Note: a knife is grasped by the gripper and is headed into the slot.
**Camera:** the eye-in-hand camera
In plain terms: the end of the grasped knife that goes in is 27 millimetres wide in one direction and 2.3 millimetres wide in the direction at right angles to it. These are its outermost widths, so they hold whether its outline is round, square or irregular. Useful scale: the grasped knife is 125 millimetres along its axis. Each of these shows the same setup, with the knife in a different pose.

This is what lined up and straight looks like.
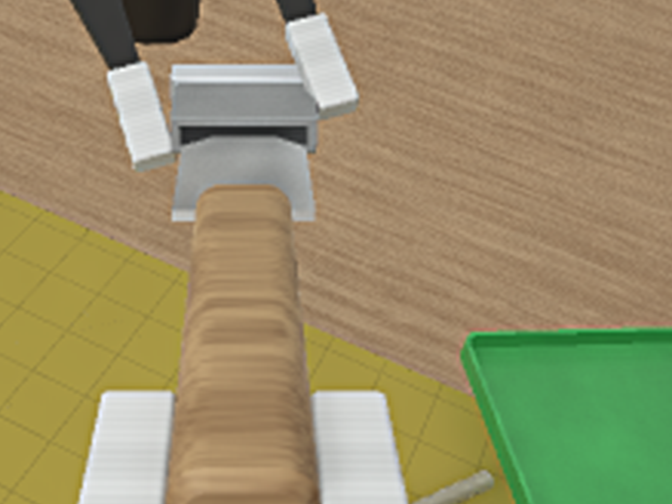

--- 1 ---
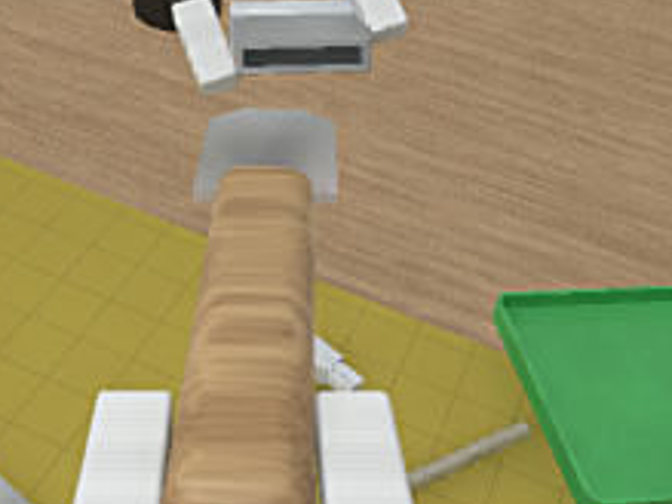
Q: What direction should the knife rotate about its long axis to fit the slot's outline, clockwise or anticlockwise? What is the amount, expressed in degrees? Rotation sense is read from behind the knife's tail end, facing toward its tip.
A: 2° anticlockwise

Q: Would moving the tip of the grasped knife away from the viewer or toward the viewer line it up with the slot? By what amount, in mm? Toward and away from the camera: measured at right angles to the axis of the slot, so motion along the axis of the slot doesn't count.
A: 3.8 mm toward

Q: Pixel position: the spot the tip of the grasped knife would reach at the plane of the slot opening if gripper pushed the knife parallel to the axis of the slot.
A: (269,76)

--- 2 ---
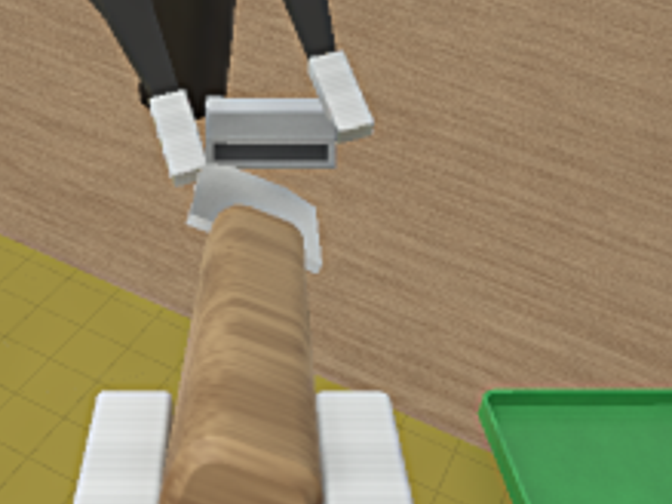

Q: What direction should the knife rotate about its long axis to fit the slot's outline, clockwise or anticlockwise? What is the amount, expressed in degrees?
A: 22° anticlockwise

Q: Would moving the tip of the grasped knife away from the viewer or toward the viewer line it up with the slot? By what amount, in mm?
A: 1.7 mm away

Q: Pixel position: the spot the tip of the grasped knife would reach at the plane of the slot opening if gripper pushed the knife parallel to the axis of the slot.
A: (259,146)

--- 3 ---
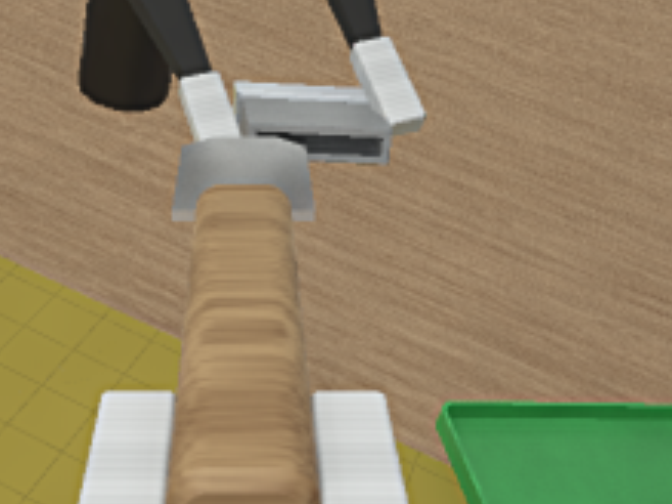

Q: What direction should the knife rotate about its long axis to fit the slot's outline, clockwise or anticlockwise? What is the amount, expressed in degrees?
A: 4° clockwise

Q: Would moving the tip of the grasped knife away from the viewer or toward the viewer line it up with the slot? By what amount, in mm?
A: 8.2 mm away

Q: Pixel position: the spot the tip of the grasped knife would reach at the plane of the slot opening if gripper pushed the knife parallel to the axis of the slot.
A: (242,134)
